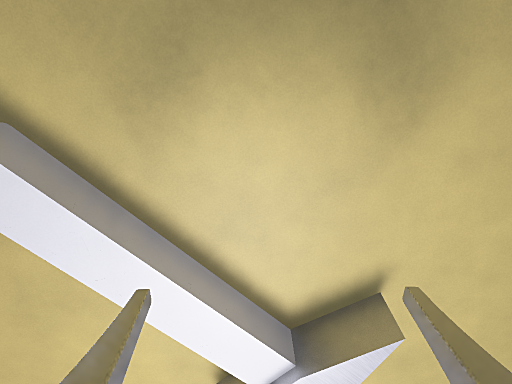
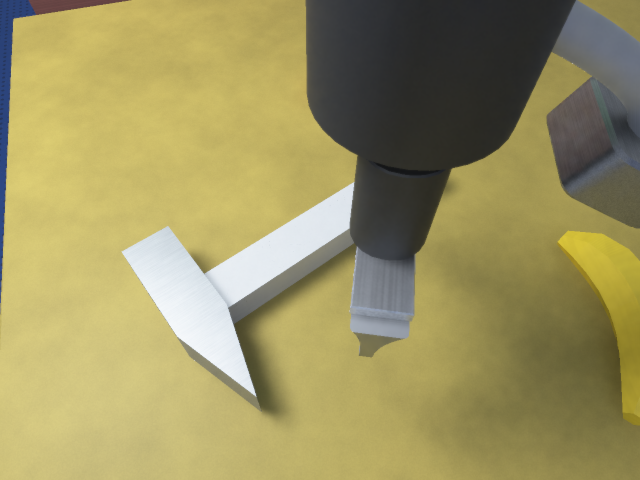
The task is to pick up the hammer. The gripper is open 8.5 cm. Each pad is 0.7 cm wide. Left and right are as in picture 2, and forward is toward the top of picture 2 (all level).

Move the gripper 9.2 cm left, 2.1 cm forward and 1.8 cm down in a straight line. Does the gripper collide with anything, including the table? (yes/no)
no
